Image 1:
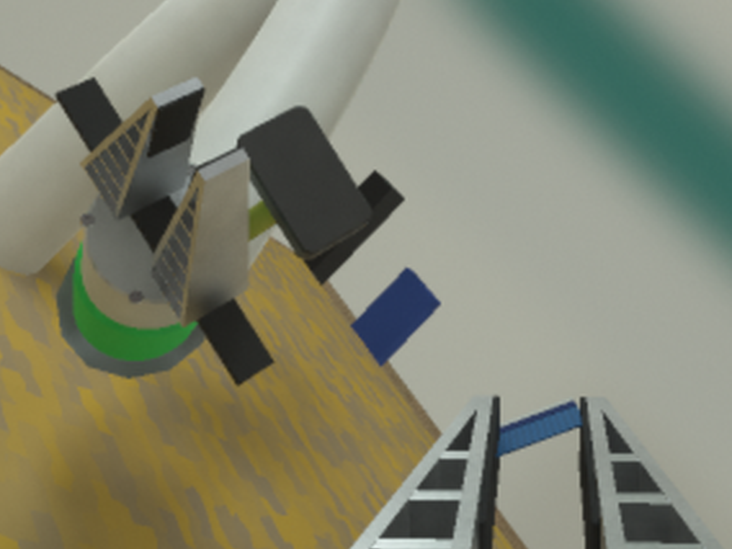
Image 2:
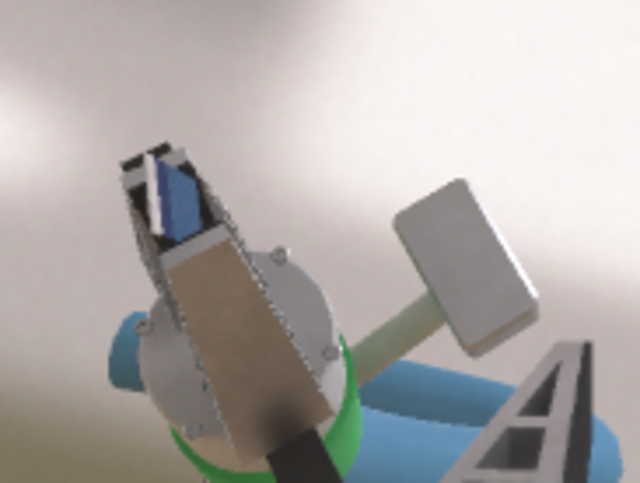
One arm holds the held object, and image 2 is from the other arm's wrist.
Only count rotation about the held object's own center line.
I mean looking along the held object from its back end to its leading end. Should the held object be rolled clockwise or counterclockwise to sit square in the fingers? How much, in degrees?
20° clockwise

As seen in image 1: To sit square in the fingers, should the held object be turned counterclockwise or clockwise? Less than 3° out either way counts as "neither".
clockwise

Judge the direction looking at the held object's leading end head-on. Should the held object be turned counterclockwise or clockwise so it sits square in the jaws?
counterclockwise

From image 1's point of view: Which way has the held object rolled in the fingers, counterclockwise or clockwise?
counterclockwise
